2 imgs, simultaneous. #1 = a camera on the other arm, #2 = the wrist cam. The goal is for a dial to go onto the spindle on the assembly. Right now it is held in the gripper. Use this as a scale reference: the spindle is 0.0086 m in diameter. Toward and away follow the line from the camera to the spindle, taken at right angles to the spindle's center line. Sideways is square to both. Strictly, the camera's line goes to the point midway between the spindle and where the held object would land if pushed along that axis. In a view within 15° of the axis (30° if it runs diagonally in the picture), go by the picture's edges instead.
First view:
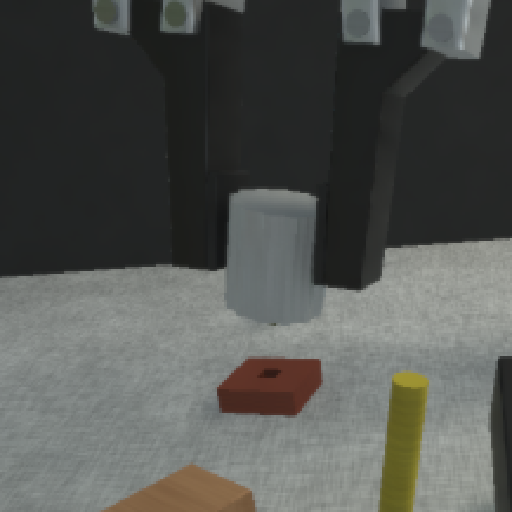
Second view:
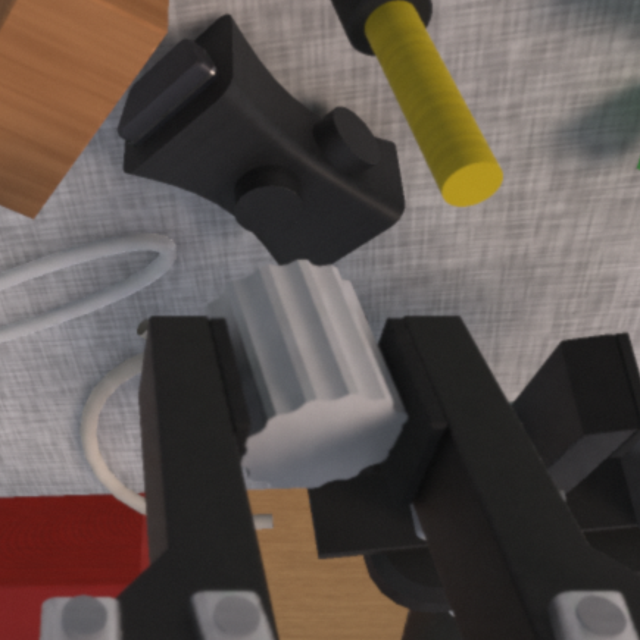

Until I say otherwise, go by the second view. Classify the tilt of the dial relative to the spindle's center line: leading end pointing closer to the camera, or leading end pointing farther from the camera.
Closer

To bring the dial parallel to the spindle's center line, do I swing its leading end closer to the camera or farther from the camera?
Farther

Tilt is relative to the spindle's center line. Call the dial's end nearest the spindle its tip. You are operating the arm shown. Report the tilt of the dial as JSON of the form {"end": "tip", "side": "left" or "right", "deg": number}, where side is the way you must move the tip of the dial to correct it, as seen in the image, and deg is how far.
{"end": "tip", "side": "right", "deg": 2}

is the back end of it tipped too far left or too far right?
right
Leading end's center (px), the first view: [274, 305]
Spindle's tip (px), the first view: [410, 379]
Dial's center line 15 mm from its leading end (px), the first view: [279, 239]
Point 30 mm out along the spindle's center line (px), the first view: [425, 252]
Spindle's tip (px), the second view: [472, 185]
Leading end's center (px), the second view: [276, 312]
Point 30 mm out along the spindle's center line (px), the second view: [550, 340]
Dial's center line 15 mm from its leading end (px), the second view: [305, 396]
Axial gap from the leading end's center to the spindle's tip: 15.5 mm
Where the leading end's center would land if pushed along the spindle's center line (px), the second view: [254, 237]
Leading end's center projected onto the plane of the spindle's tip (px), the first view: [272, 369]

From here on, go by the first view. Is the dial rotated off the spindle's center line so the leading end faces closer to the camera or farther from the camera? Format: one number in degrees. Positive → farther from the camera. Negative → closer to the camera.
2
